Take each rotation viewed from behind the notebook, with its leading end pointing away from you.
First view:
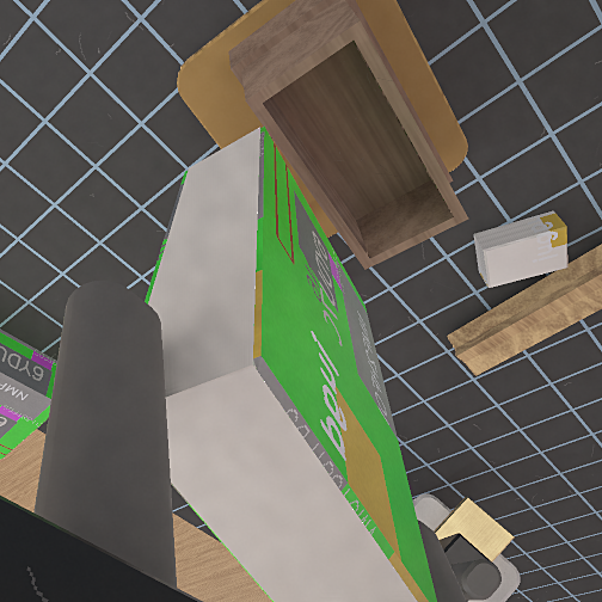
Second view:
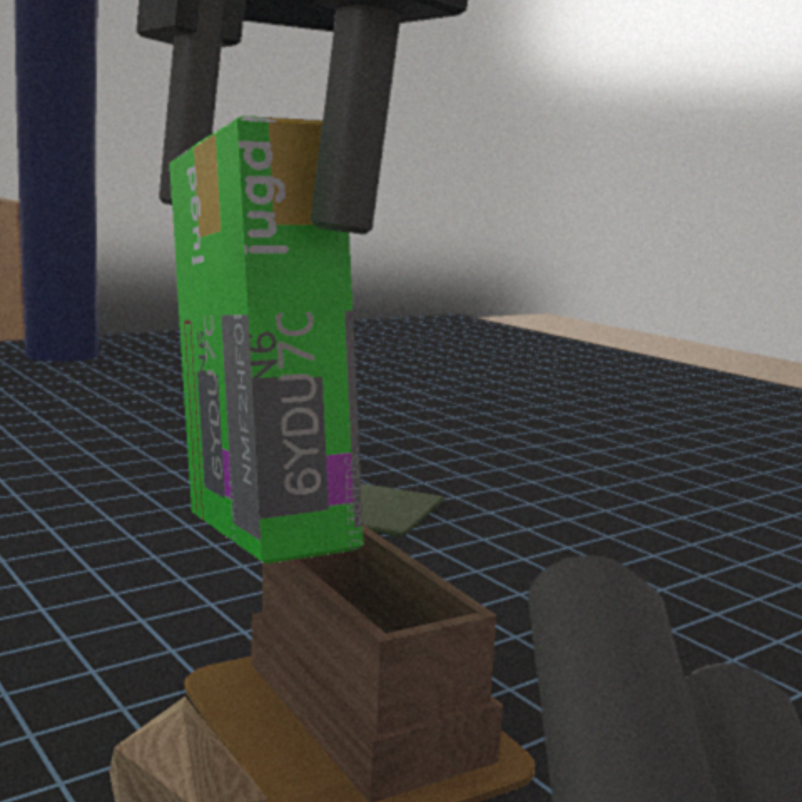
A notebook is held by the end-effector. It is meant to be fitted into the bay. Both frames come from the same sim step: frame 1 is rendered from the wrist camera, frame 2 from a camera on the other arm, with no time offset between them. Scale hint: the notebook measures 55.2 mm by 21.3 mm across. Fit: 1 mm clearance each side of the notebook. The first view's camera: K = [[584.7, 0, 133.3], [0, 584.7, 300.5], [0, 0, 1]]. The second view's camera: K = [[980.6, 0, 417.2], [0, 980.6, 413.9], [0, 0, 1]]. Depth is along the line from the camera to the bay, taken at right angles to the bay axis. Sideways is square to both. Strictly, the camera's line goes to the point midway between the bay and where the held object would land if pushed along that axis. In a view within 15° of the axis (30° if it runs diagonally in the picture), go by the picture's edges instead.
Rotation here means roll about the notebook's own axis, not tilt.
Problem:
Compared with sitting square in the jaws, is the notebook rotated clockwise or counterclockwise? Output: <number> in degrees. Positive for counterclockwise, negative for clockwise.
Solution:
-10
